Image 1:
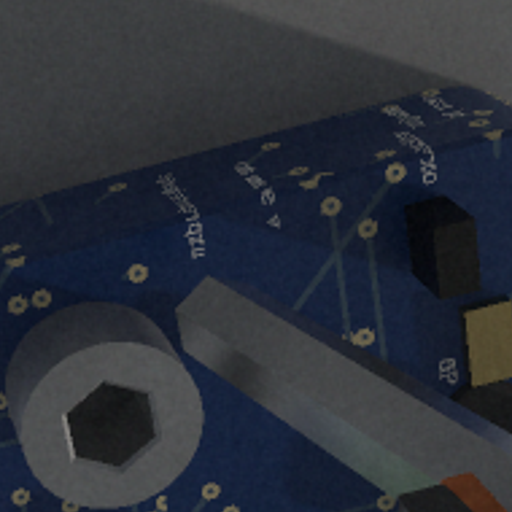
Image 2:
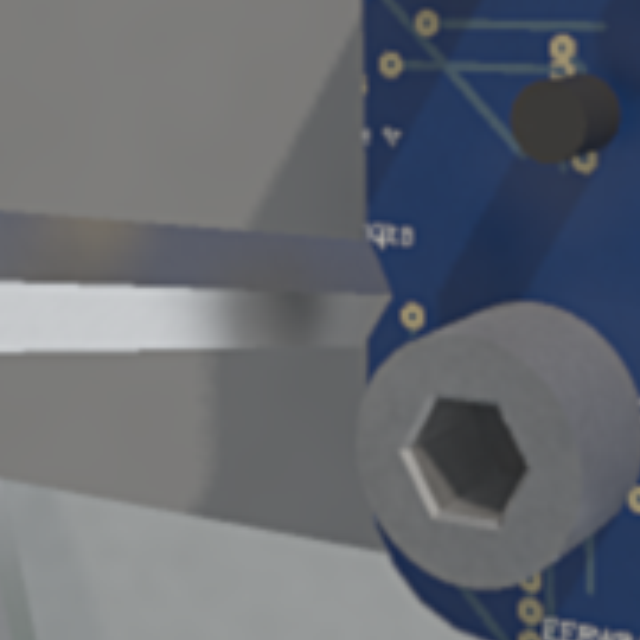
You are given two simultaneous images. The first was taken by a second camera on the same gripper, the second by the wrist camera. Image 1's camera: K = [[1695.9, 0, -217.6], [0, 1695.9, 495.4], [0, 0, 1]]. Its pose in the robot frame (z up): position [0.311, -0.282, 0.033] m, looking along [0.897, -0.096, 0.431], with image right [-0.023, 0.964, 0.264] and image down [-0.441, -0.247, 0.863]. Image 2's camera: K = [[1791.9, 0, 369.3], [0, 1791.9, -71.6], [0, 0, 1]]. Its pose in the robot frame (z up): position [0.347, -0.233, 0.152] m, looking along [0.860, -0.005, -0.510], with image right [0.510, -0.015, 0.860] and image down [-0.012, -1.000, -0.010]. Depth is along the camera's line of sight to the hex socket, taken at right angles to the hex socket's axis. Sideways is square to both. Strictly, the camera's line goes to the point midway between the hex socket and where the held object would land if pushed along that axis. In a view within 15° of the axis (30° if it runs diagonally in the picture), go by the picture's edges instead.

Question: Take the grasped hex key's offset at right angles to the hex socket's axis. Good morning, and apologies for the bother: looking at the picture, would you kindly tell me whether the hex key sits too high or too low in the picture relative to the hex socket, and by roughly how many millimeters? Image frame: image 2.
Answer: Too high, by 12.6 mm
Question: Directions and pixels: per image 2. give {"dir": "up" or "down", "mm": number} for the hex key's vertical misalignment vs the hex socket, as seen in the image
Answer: {"dir": "up", "mm": 12.6}
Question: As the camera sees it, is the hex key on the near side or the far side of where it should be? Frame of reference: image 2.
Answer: the far side
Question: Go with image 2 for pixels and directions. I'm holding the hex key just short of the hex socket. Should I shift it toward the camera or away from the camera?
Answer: I should shift it toward the camera.
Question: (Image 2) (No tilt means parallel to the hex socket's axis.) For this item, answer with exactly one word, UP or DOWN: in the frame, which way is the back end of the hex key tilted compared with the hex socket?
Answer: UP
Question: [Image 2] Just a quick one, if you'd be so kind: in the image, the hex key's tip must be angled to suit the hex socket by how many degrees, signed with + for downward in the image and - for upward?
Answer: -10°
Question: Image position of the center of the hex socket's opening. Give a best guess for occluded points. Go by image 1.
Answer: (112, 427)
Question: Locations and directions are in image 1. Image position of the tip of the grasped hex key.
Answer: (213, 315)
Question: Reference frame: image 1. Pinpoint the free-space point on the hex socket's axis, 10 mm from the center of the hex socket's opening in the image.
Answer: (136, 476)
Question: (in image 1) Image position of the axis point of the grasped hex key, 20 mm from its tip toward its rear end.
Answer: (333, 391)
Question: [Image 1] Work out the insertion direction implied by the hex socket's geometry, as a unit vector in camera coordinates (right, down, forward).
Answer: [-0.02, -0.44, 0.90]
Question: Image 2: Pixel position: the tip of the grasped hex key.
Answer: (344, 290)
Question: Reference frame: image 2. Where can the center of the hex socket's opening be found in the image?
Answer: (464, 460)
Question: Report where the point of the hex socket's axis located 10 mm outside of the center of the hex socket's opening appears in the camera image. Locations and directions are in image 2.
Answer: (384, 506)
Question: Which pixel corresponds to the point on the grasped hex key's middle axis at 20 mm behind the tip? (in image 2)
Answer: (156, 284)
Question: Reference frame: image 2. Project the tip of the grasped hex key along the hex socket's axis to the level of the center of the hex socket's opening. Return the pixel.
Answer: (350, 288)
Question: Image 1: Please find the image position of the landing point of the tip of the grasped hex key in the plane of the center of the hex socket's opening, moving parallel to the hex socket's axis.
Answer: (210, 312)
